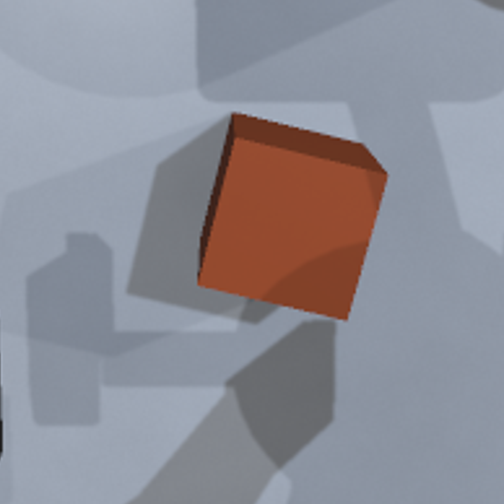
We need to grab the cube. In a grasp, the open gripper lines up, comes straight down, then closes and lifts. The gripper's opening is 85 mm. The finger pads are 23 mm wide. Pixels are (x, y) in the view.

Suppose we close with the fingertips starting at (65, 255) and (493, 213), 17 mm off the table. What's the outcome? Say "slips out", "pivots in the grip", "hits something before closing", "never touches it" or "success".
success
